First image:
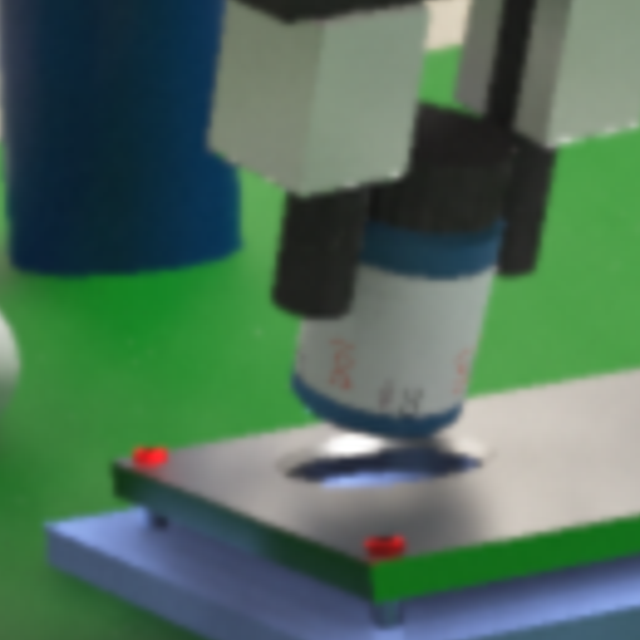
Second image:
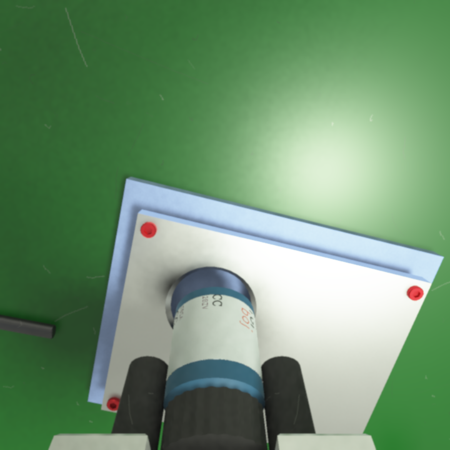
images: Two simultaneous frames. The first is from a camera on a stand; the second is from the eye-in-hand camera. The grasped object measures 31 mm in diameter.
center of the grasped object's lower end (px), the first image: [374, 405]
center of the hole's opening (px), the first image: [384, 459]
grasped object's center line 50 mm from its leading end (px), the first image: [429, 140]
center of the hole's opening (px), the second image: [210, 308]
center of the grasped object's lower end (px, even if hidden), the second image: [214, 311]
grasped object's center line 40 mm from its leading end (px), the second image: [214, 415]
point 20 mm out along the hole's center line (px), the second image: [209, 336]
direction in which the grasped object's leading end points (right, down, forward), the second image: [-0.01, -0.56, 0.83]
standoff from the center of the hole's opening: 9 mm
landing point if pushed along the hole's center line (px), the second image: [215, 300]
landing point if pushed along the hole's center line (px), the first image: [376, 454]
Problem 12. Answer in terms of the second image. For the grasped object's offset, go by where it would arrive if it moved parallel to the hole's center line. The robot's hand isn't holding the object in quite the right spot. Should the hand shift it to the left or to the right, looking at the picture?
It should shift it to the left.
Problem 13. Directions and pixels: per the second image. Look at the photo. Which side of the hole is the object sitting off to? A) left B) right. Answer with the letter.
B
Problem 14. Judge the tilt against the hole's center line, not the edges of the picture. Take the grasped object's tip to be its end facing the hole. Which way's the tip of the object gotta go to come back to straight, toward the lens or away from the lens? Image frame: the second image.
Away
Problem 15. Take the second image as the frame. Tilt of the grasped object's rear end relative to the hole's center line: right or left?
right
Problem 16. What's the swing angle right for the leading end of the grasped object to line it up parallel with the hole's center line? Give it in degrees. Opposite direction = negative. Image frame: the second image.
2
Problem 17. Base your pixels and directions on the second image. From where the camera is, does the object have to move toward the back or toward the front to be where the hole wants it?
back
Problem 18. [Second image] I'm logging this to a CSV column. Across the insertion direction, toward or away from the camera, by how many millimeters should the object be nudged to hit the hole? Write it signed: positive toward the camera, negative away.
-4
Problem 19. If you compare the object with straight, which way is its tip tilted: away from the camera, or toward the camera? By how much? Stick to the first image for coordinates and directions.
Away from the camera, 13 degrees
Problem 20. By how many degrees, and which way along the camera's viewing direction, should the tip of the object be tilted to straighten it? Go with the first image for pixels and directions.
13° toward the camera
